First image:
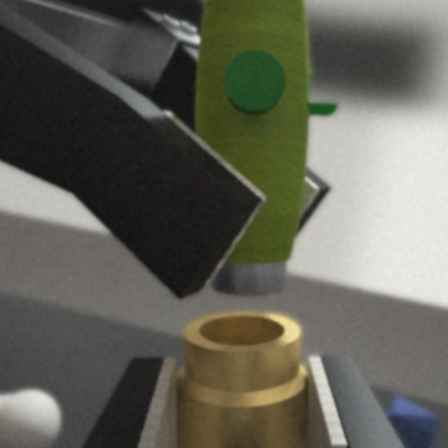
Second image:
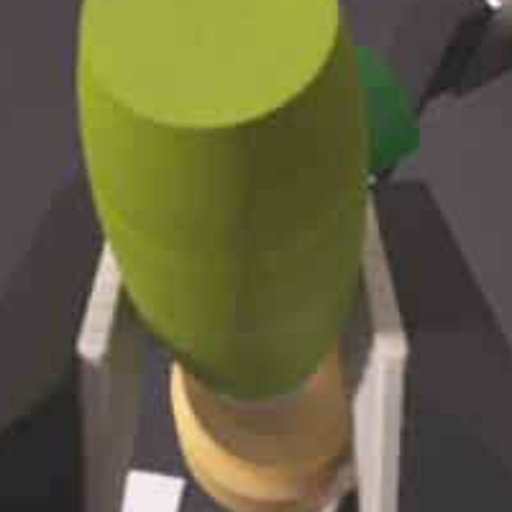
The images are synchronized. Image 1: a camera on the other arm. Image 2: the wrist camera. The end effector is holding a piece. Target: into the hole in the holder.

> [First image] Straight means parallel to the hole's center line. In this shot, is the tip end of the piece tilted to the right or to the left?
It's tilted to the left.
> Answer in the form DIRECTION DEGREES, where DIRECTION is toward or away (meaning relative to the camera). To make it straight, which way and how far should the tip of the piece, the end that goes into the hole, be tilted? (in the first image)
away 3
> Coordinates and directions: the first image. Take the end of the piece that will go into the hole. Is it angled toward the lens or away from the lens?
Toward the lens
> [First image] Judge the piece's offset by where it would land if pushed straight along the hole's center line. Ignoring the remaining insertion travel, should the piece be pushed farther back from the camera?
No.
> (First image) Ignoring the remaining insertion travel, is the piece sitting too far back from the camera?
Yes.
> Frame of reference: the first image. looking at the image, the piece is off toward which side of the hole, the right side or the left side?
the right side
